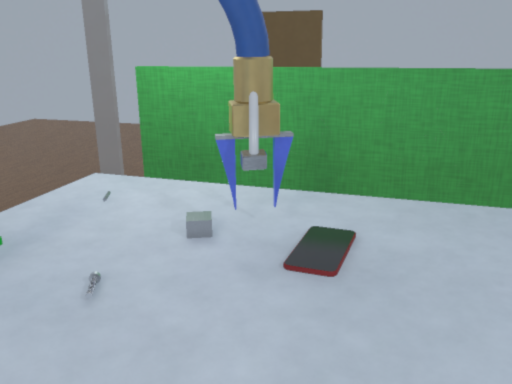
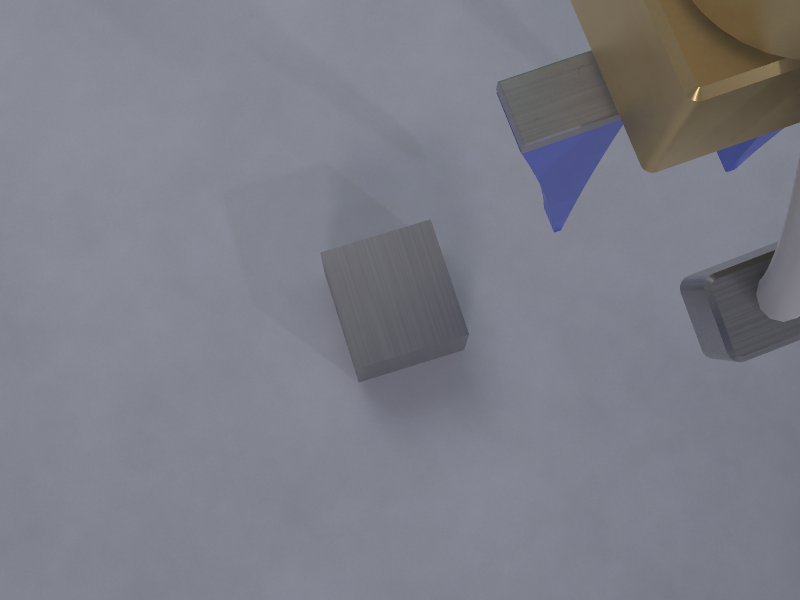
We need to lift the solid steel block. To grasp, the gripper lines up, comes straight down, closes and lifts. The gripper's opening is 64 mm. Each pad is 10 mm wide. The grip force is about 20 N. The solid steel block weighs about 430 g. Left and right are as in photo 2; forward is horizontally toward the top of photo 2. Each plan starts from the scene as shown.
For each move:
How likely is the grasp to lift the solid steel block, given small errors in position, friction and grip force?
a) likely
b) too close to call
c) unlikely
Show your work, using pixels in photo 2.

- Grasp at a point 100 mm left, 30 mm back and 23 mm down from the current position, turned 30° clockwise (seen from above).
Open fingertips: (275, 270) and (445, 301)
Their height above the table: 13 mm
Way in: a finger hits the solid steel block at (445, 301).
Answer: c

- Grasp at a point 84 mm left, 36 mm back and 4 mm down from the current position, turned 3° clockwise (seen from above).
Open fingertips: (314, 315) and (488, 266)
Their height above the table: 32 mm
Way in: clear.
Between the pads: nothing. They close 2 mm short of it.
Answer: c

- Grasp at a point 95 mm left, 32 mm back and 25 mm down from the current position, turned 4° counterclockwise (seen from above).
Open fingertips: (293, 325) and (451, 258)
Their height above the table: 11 mm
Way in: clear.
The fingers overlap it by 19 mm from their tips.
Width at the pads: 41 mm
Once gripped, the pads press on it head-on.
Weight: about 430 g
Center of mass: (393, 302), 7 mm horizontally from the middle of where it's gripped
The pads can hold that.
Answer: a

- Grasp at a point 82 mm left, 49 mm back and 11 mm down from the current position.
Open fingertips: (323, 361) and (491, 301)
Their height above the table: 25 mm
Way in: clear.
The fingers overlap it by 5 mm from their tips.
Width at the pads: 41 mm
Once gripped, the pads press on it head-on.
Weight: about 430 g
Center of mass: (393, 302), 14 mm horizontally from the middle of where it's gripped
The pads can hold that.
Answer: a

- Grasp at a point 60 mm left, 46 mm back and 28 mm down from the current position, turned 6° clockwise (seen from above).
Open fingertips: (383, 352) and (550, 313)
Their height above the table: 8 mm
Way in: a finger hits the solid steel block at (385, 352).
Answer: c

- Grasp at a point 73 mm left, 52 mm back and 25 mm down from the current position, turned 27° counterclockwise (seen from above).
Open fingertips: (374, 409) and (492, 284)
Their height above the table: 11 mm
Way in: clear.
The fingers overlap it by 18 mm from their tips.
They meet a corner or a slope.
That's too steep for friction to hold.
Answer: c

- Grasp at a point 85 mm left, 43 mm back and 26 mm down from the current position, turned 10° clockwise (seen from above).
Open fingertips: (313, 336) and (484, 307)
Their height above the table: 10 mm
Way in: clear.
The fingers overlap it by 19 mm from their tips.
Width at the pads: 42 mm
Once gripped, the pads press on it about 5° from head-on.
Weight: about 430 g
Center of mass: (393, 302), 7 mm horizontally from the middle of where it's gripped
The pads can hold that.
Answer: a

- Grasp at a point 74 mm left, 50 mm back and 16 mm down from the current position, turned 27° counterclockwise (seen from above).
Open fingertips: (370, 400) and (491, 273)
Their height above the table: 20 mm
Way in: clear.
The fingers overlap it by 10 mm from their tips.
They meet a corner or a slope.
That's too steep for friction to hold.
Answer: c
